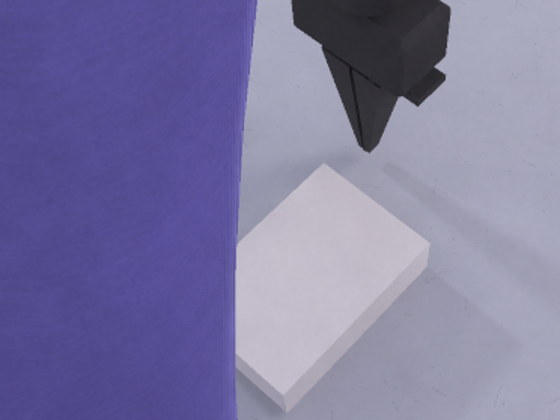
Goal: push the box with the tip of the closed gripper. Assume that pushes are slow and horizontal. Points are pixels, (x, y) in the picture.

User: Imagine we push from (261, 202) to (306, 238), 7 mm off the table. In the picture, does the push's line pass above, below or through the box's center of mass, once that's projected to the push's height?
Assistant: Above it

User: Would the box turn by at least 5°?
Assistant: Yes
